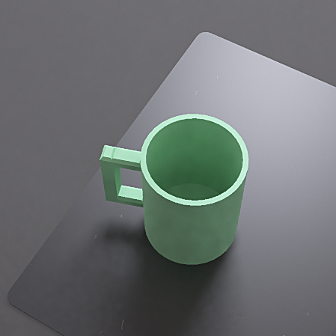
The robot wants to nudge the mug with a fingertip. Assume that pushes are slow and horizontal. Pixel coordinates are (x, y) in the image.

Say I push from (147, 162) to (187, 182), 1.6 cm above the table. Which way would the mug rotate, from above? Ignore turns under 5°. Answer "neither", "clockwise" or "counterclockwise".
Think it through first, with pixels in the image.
In the image, it goes mostly right.
The center of mass is at (183, 194). Projected to the push's height, it's at (182, 210).
The push's line passes above the center of mass.
Pushing right, above the center of mass, turns it clockwise.
Answer: clockwise
